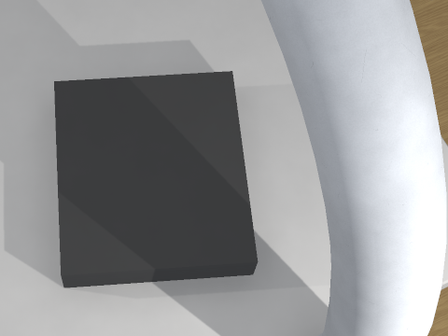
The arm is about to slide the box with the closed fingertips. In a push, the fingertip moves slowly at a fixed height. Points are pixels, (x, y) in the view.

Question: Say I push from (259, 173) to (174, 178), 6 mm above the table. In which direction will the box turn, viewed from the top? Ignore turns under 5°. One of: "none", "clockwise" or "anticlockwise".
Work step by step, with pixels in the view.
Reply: In the view, it goes mostly left.
The center of mass is at (151, 175). Projected to the push's height, it's at (151, 181).
The push's line passes through the center of mass.
Pushing left, through the center of mass, slides it with almost no turn.
Answer: none
